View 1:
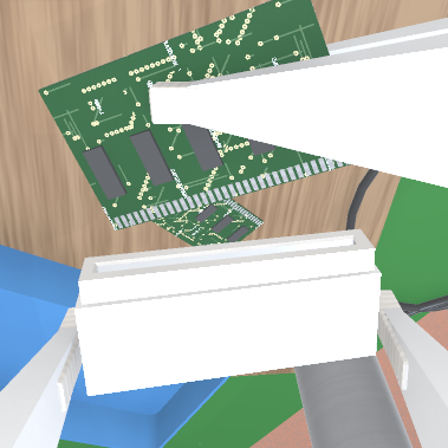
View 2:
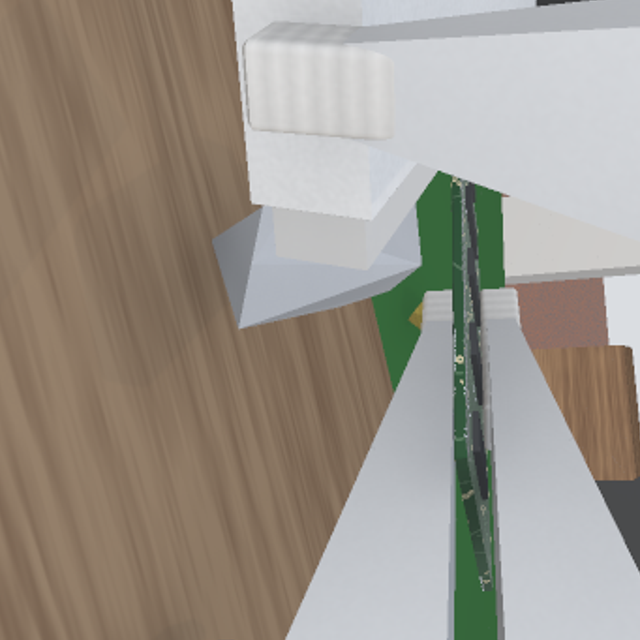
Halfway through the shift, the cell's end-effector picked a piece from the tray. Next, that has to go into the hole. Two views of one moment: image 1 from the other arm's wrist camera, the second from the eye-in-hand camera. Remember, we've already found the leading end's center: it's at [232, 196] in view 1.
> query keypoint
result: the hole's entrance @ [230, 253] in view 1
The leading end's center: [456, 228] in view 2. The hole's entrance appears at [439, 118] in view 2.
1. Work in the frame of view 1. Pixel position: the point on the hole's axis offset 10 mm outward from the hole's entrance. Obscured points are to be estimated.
[229, 220]
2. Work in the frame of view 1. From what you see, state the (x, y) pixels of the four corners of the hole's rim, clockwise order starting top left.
[96, 263], [352, 236], [357, 242], [95, 271]
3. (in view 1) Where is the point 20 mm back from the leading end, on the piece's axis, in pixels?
[202, 129]
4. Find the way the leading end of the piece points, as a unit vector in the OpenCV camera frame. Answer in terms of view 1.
[0.37, 0.88, 0.30]
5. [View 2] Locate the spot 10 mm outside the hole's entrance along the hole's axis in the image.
[440, 176]
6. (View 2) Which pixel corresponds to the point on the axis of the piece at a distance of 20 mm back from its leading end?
[468, 302]
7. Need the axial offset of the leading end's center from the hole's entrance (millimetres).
18
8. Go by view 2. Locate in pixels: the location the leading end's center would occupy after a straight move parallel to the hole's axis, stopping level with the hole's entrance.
[455, 122]
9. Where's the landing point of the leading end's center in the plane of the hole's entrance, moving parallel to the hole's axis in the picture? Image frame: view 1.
[234, 258]
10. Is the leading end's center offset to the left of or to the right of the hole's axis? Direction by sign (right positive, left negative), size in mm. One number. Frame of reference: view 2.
+2
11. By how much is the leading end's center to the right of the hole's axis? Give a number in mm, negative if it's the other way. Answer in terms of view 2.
+2
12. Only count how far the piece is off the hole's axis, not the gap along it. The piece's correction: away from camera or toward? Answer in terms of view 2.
Away from the camera.
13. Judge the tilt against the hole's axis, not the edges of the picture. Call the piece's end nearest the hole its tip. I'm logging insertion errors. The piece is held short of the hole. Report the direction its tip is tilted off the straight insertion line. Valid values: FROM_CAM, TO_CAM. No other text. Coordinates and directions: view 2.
TO_CAM
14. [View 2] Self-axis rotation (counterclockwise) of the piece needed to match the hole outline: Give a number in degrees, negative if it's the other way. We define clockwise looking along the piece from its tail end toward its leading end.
+17
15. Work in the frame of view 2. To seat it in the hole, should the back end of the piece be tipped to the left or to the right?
left
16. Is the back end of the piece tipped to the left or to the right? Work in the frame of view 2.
right
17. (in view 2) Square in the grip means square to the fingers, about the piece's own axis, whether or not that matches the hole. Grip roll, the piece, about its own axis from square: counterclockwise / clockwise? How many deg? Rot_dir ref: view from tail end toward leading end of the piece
1° clockwise
